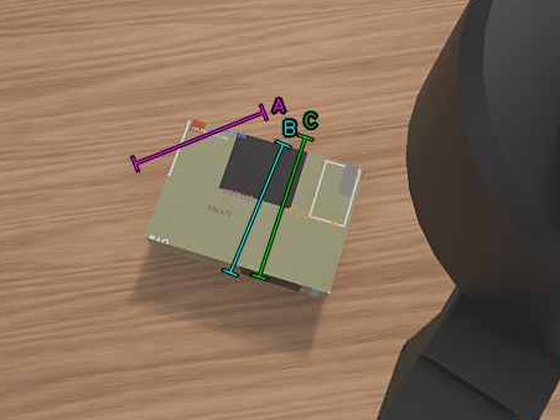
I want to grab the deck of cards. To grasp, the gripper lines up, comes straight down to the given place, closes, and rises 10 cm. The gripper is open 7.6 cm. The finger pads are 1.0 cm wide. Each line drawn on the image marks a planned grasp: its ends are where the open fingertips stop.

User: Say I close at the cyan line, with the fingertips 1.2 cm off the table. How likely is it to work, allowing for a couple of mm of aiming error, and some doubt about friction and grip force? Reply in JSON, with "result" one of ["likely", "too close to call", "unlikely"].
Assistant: {"result": "likely"}
